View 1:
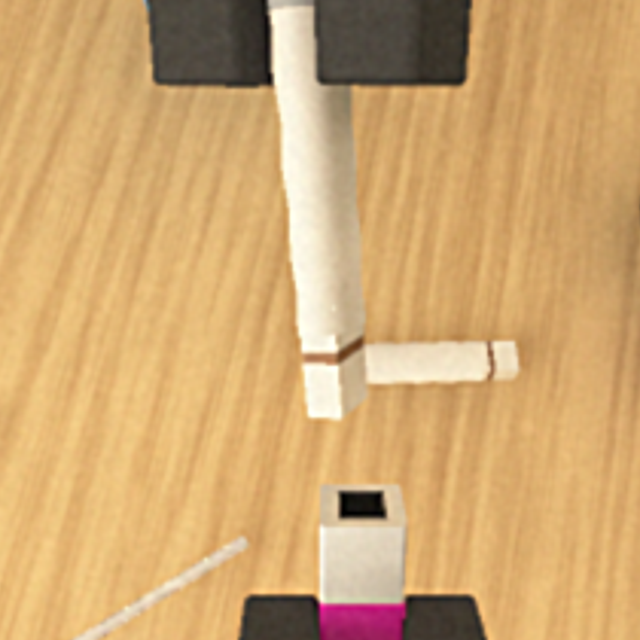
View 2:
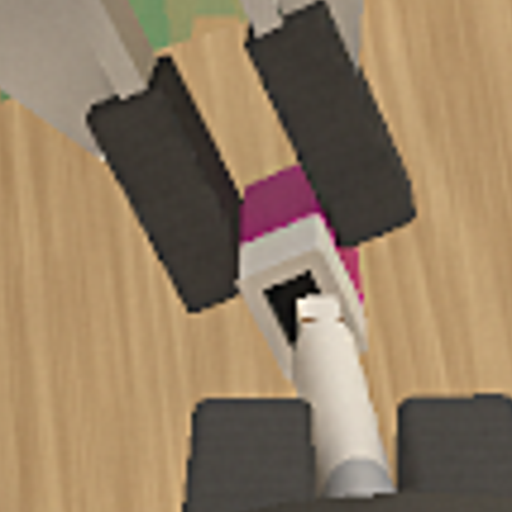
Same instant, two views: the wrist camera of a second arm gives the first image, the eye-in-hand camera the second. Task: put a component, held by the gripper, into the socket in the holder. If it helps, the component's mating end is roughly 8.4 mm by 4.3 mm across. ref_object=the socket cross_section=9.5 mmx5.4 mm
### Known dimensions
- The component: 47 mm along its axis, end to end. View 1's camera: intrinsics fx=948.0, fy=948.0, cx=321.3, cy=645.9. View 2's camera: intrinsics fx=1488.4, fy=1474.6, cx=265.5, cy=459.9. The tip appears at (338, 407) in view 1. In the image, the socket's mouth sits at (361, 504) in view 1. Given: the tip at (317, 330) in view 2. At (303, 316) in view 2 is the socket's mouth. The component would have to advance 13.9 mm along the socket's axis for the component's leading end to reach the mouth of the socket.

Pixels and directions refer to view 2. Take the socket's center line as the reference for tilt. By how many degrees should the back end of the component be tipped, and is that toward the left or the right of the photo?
4.1°, toward the left.

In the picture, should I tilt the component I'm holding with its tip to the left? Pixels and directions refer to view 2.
No

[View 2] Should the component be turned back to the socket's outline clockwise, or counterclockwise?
counterclockwise

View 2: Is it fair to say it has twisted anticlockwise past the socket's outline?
No

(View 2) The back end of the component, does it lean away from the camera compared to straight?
No

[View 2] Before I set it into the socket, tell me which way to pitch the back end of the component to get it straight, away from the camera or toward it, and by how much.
Away from the camera by 2.8°

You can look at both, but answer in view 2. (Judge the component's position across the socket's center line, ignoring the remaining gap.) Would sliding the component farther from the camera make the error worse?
No

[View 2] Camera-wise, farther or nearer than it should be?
Nearer
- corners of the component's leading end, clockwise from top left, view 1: (309, 417), (336, 396), (366, 398), (341, 418)
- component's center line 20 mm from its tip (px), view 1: (325, 227)
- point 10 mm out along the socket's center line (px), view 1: (363, 429)
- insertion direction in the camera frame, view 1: [0.00, 0.87, 0.50]
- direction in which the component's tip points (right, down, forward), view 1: [0.08, 0.85, 0.51]
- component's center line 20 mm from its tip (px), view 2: (334, 409)
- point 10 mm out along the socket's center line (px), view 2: (304, 353)
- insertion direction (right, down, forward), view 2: [0.01, -0.51, 0.86]
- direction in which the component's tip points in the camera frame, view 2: [-0.06, -0.47, 0.88]
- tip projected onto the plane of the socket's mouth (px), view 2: (314, 279)
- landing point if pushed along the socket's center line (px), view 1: (337, 515)

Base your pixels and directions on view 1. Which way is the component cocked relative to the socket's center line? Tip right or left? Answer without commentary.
right

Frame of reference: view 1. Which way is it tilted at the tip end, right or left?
right
